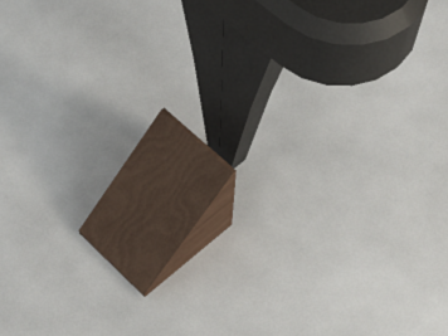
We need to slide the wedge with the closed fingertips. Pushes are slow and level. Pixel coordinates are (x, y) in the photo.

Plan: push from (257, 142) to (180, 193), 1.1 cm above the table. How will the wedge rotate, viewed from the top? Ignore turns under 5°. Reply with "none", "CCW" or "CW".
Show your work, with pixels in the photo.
In the photo, it goes mostly left.
The center of mass is at (167, 201). Projected to the push's height, it's at (168, 206).
The push's line passes through the center of mass.
Pushing left, through the center of mass, slides it with almost no turn.
Answer: none
